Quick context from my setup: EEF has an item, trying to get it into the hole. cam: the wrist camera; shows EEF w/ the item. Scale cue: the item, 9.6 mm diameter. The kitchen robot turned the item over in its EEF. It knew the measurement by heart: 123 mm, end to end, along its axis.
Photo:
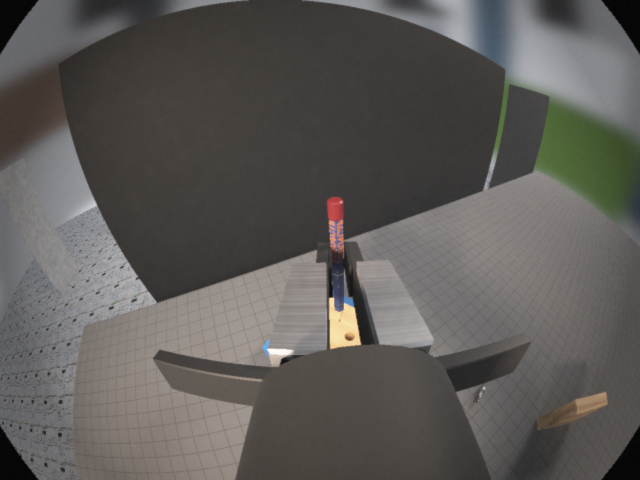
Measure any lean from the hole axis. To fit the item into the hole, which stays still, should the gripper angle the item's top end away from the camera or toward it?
Angle the top end 1.8 degrees toward the camera.
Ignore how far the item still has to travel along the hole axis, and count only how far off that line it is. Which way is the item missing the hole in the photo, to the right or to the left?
It's missing it to the left.
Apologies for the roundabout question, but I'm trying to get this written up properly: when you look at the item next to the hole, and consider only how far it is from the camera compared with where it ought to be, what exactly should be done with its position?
Move it closer to the camera
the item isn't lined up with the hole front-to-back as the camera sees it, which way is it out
back, away from the camera
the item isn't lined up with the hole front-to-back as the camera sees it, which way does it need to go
forward, toward the camera
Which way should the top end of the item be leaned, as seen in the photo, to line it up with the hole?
Right
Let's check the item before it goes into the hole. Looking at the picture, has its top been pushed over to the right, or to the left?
Left
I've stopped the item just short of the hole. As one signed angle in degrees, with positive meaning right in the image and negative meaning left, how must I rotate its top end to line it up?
2.4°
